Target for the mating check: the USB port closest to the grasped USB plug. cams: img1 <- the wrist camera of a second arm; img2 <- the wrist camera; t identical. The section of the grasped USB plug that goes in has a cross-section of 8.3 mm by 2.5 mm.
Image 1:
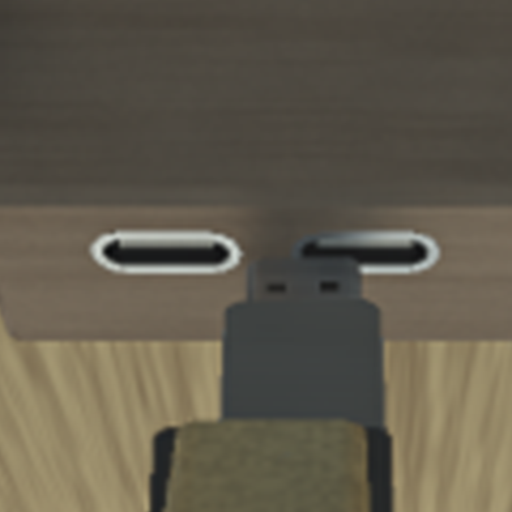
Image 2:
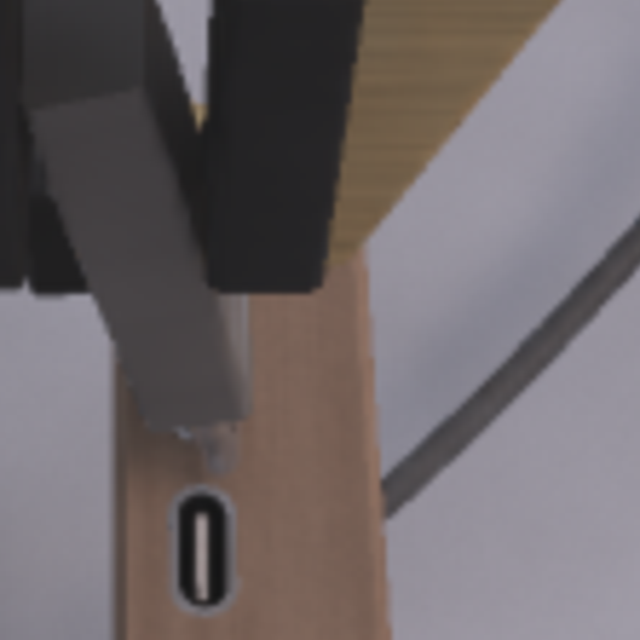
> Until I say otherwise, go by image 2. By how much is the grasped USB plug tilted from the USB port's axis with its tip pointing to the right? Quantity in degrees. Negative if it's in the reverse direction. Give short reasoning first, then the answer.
Tip at (221, 428)
30 mm back along its center line: (113, 118)
If it were straight, that would be at (248, 111)
The difference has a component of 135.5 px to the left
At about 17.75 px/mm, that's 135.5 / 17.75 = 7.6 mm
Its back end leans asin(7.6 / 30) = 15° that way, so its tip points to the right
=> 15
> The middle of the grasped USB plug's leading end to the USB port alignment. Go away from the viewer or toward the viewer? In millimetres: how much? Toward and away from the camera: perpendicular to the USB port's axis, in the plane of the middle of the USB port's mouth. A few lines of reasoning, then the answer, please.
Image 2: tip at (221, 428), USB port at (199, 381)
Image 1: tip at (303, 269), USB port at (364, 252)
Let g be the gap along the axis, d the offset away from image 2's camera, and s the offset to the right in image 2
s ≈ 1.8 mm
In image 2 it looks -3.1 mm out along the axis: 0.6 g + 0.8 d - 0.01 s = -3.1
In image 1 it looks 1.2 mm out along the axis: 0.81 g + 0.06 d + 0.58 s = 1.2
Solving: g = 0.5 mm, d = -4.2 mm
=> Away, 4.2 mm
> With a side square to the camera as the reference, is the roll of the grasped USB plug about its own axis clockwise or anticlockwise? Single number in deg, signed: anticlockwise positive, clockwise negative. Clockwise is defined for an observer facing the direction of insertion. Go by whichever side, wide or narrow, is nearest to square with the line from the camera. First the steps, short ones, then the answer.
Across its tip, its midline runs from (204, 431) to (239, 425)
Square to the camera, that would run from (205, 434) to (238, 422)
So it's rolled about 15° clockwise
=> -15
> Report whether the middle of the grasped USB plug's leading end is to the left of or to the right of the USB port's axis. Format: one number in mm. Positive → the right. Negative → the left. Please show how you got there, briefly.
Tip at (221, 428), USB port at (199, 381)
Gap along the axis ≈ 0.4 mm
Pushed straight in, it lands at (221, 432)
Its miss has a component of 25.5 px to the right
Scale that way ≈ 14.2 px/mm
Offset = 25.5 / 14.2 = 1.8 mm
=> 1.8
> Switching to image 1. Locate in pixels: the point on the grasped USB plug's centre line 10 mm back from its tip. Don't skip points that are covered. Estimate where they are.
(303, 368)
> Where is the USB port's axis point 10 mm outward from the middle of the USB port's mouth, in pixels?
(365, 375)
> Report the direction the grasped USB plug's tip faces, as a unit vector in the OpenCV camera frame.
[-0.02, -0.80, 0.60]
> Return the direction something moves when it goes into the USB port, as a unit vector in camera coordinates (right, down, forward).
[0.00, -0.93, 0.38]
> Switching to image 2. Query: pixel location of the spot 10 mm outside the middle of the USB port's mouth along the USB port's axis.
(205, 288)
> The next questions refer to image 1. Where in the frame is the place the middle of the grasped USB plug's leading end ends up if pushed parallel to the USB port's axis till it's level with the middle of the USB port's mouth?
(303, 264)
